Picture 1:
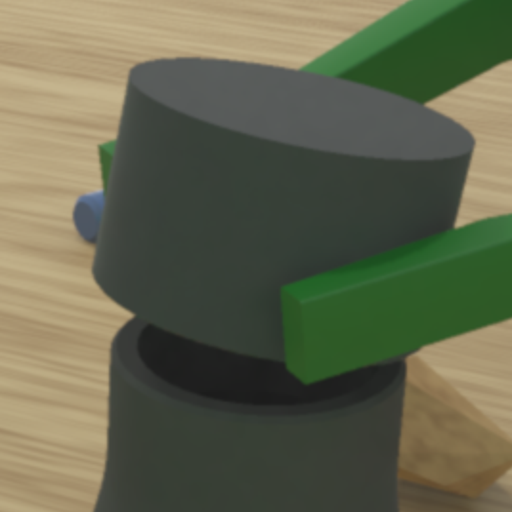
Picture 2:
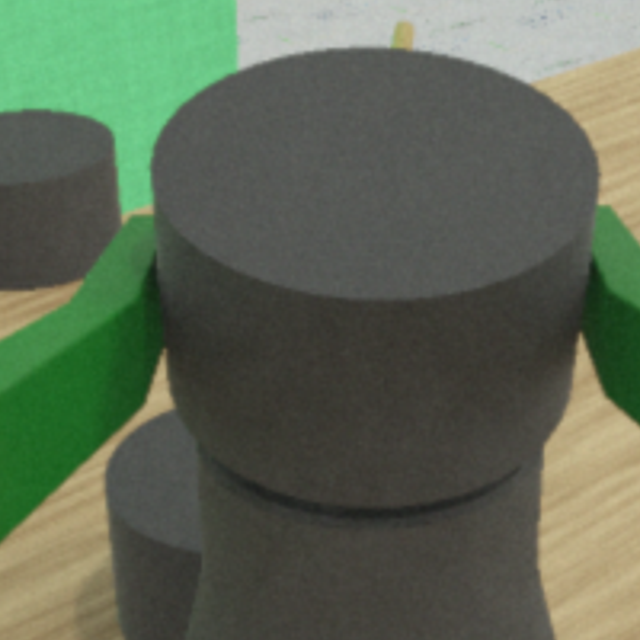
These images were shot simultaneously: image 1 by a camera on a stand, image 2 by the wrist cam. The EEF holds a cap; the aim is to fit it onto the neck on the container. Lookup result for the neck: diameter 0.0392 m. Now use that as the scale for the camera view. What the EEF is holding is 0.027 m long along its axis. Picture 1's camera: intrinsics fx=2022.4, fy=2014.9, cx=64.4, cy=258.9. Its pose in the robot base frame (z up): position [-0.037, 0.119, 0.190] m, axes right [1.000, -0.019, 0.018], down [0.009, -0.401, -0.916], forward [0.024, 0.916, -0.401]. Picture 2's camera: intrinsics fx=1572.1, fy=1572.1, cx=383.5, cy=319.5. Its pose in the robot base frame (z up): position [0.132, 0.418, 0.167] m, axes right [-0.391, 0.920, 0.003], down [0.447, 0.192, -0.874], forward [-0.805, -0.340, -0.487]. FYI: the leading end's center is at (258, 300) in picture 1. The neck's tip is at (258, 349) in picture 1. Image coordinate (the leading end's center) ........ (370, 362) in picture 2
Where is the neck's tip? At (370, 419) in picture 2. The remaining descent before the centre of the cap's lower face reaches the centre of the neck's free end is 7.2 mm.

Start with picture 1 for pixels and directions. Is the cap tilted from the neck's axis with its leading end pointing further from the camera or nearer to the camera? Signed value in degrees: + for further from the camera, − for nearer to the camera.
-7
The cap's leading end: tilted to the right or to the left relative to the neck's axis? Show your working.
Leading end at (258, 300)
20 mm back along its center line: (290, 155)
If it were straight, that would be at (267, 158)
The difference has a component of 22.6 px to the right
At about 7.89 px/mm, that's 22.6 / 7.89 = 2.9 mm
Its tail end leans asin(2.9 / 20) = 8° that way, so its leading end points to the left
Answer: left
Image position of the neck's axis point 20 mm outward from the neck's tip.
(266, 209)
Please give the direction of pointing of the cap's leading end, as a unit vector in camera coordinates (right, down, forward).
[-0.17, 0.94, 0.31]
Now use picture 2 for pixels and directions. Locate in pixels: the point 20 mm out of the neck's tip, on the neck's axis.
(370, 260)
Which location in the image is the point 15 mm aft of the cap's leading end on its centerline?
(373, 253)
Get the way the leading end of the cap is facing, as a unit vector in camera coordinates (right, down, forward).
[-0.03, 0.77, 0.64]
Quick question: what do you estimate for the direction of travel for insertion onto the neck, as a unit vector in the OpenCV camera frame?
[0.00, 0.87, 0.49]
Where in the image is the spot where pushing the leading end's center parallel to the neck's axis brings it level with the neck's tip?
(370, 417)
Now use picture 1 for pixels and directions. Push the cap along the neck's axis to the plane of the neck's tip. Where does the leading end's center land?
(255, 349)
